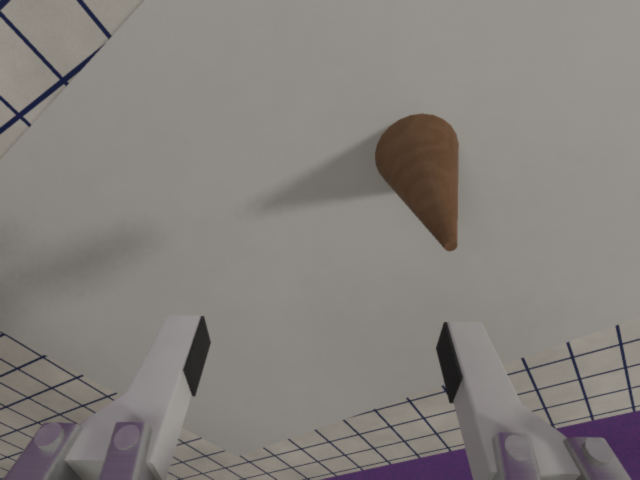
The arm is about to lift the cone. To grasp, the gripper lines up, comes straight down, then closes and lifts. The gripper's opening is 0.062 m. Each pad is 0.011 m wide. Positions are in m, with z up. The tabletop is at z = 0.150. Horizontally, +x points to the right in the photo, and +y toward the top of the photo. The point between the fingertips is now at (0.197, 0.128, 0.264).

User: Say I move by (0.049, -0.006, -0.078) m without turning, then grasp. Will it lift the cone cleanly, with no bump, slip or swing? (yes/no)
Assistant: yes

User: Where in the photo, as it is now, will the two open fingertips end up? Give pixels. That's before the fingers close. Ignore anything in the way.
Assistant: (367, 197) and (513, 199)
